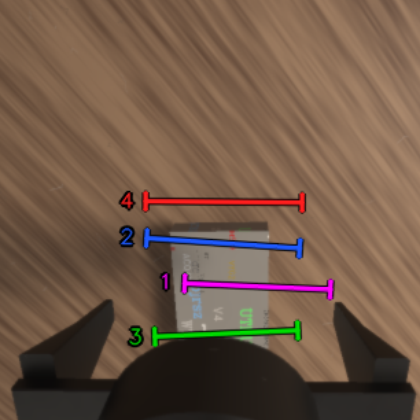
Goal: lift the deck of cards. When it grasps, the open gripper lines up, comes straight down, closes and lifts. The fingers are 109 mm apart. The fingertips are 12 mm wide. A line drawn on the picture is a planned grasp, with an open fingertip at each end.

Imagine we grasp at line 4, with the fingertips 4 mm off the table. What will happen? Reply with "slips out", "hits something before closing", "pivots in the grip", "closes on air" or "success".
closes on air
